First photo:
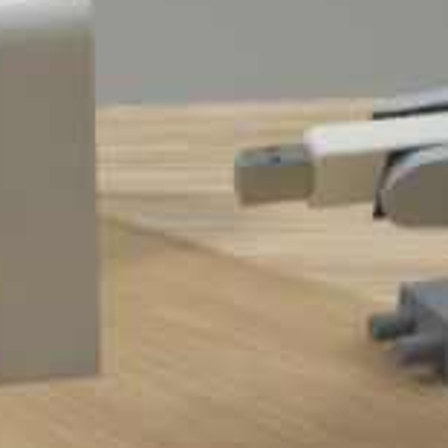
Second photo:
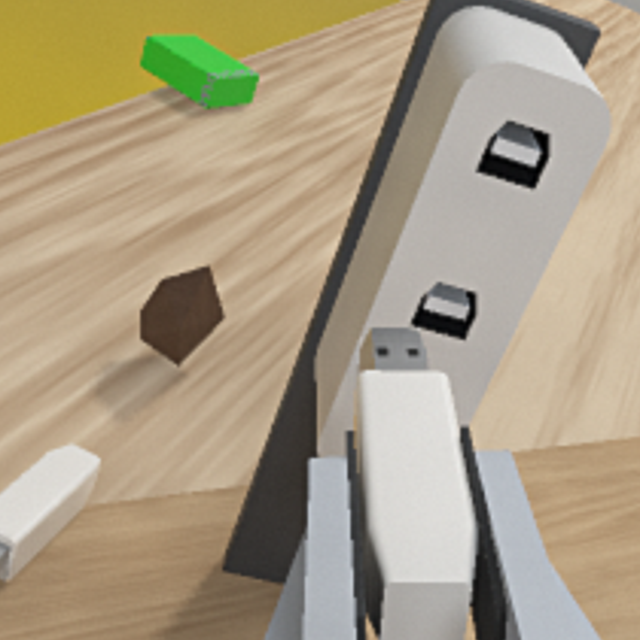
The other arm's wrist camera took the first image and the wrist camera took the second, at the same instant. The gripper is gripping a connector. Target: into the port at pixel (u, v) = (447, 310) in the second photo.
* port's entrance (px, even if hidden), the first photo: (92, 203)
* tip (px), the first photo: (238, 176)
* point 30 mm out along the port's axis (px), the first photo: (250, 186)
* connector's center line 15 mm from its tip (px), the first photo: (324, 167)
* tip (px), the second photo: (392, 352)
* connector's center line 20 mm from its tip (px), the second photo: (404, 453)
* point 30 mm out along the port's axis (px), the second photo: (474, 433)
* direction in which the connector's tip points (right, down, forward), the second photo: [-0.05, -0.55, 0.83]
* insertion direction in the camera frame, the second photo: [-0.05, -0.55, 0.83]
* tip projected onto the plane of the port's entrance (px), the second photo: (380, 257)
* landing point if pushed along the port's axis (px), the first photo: (97, 191)
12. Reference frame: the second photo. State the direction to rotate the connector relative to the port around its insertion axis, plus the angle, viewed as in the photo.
clockwise, 16°
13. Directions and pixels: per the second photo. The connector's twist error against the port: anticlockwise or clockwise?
The twist error is anticlockwise.
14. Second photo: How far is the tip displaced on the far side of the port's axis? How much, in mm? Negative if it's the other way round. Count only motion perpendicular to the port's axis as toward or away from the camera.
-10.5
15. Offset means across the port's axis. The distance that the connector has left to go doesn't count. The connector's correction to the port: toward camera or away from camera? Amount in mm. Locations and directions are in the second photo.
Away from camera, 10.5 mm.
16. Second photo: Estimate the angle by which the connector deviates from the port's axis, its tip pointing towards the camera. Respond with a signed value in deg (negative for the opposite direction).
0
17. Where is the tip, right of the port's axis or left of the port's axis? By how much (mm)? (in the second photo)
8.1 mm left
